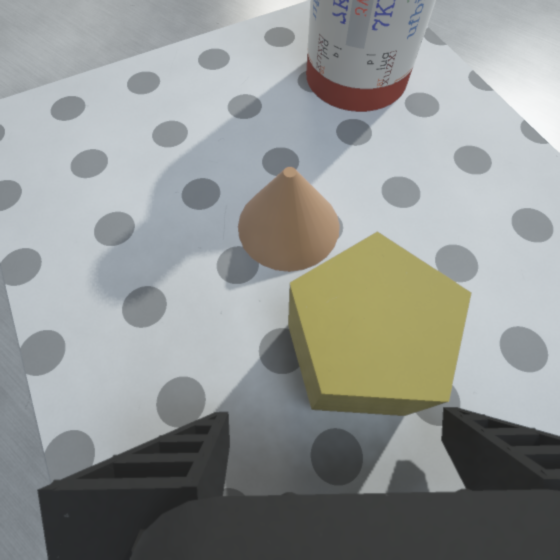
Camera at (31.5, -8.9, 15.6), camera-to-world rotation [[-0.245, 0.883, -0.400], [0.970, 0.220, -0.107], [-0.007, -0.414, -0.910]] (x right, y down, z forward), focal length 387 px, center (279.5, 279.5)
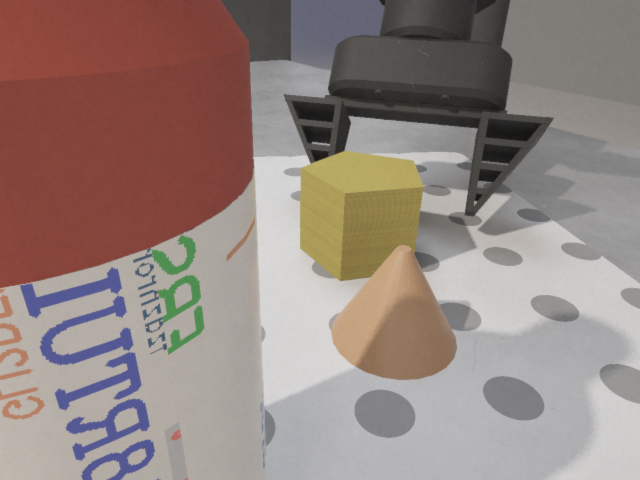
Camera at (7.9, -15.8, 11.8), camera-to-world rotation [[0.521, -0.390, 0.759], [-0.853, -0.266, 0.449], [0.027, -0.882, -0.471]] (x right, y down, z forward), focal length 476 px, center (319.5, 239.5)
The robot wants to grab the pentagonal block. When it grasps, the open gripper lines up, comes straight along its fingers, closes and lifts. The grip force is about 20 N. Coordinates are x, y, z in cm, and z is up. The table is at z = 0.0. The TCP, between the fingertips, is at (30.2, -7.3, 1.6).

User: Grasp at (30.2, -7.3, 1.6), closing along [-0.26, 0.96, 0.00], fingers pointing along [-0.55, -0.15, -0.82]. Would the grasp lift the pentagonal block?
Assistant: No.
